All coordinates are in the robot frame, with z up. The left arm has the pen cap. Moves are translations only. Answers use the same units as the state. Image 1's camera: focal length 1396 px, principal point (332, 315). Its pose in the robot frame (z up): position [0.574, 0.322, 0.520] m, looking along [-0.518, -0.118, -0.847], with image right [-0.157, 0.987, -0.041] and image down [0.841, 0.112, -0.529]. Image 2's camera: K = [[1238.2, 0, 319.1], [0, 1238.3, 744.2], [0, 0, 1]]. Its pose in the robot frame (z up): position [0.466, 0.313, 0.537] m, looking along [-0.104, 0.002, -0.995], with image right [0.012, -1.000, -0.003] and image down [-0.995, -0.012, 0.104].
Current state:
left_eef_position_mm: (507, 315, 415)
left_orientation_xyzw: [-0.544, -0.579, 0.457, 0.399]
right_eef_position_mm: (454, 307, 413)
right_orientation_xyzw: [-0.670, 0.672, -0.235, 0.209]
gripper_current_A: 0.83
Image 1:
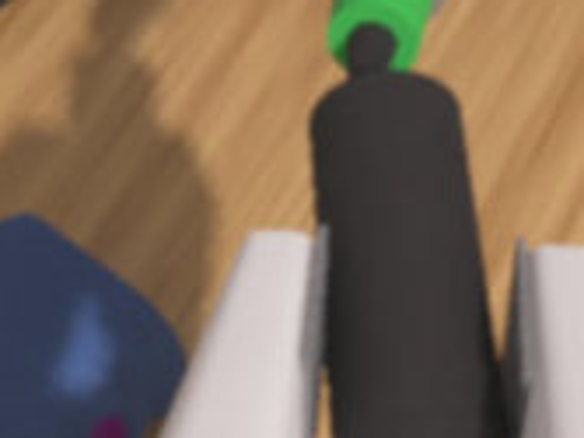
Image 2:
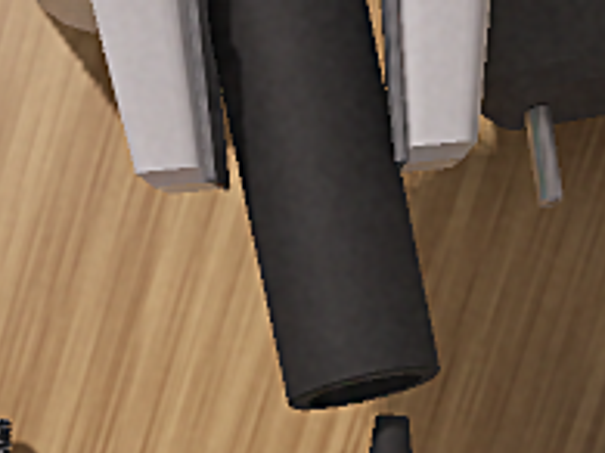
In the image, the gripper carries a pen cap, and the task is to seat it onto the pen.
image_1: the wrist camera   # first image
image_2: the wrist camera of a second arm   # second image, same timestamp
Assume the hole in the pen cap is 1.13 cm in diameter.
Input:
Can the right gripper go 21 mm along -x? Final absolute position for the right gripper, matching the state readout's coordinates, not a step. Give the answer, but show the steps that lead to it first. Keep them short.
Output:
Now at (454, 307, 413)
Move by (-21, 0, 0)
x: 454 - 21 = 433
y: 307 + 0 = 307
z: 413 + 0 = 413
So: (433, 307, 413)
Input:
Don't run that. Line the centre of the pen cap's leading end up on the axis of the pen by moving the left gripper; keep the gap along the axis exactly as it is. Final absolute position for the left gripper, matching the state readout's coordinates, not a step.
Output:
(507, 312, 417)
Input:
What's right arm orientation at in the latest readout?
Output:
[-0.670, 0.672, -0.235, 0.209]
